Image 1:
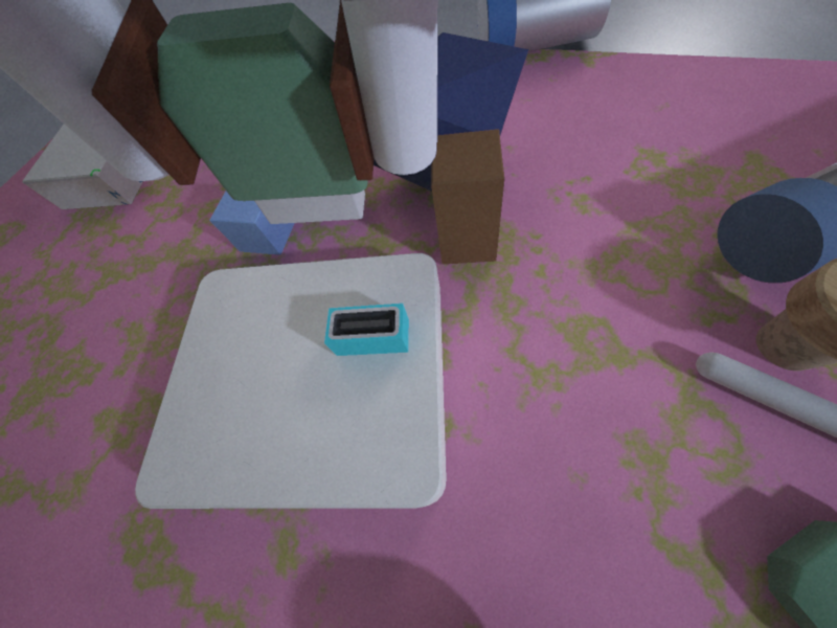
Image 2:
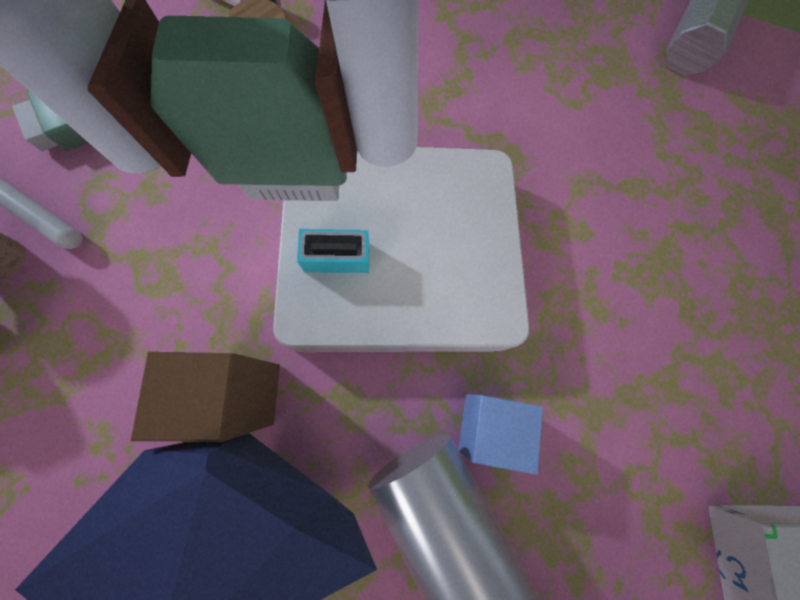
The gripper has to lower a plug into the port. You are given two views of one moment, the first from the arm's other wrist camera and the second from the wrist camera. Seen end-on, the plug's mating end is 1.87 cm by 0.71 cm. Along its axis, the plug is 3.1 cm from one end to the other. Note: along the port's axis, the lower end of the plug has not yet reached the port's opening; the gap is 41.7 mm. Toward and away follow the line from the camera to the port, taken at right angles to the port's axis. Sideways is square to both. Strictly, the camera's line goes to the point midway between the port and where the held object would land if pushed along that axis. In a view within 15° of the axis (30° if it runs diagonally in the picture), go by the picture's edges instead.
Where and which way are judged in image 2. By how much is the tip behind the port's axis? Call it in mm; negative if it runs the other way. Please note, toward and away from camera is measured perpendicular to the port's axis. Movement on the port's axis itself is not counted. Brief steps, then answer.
Image 2: tip at [295, 186], port at [333, 245]
Image 1: tip at [318, 208], port at [364, 322]
Let g be the gap along the axis, d the offset away from image 2's camera, and s the offset to the right in image 2
s ≈ -3.9 mm
In image 2 it looks 13.9 mm out along the axis: 0.43 g + 0.9 d + 0.03 s = 13.9
In image 1 it looks 24.1 mm out along the axis: 0.51 g - 0.84 d + 0.17 s = 24.1
Solving: g = 41.5 mm, d = -4.3 mm
Final answer: -4.3

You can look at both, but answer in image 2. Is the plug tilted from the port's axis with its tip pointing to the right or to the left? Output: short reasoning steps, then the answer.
Tip at [295, 186]
30 mm back along its center line: [226, 45]
If it were straight, that would be at [236, 46]
The difference has a component of 9.2 px to the left
At about 8.17 px/mm, that's 9.2 / 8.17 = 1.1 mm
Its back end leans asin(1.1 / 30) = 2° that way, so its tip points to the right
Final answer: Right
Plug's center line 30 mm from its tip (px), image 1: [231, 31]
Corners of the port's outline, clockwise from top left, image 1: [334, 313], [395, 309], [395, 332], [331, 336]
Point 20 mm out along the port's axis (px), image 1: [341, 288]
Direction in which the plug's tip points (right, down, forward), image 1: [0.09, 0.43, 0.90]
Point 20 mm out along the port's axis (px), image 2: [323, 215]
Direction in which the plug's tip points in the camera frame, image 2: [-0.03, 0.23, 0.97]
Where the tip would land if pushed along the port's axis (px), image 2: [326, 259]
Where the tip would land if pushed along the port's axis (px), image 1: [371, 306]

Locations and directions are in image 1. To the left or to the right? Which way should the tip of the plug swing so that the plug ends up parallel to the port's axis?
Right
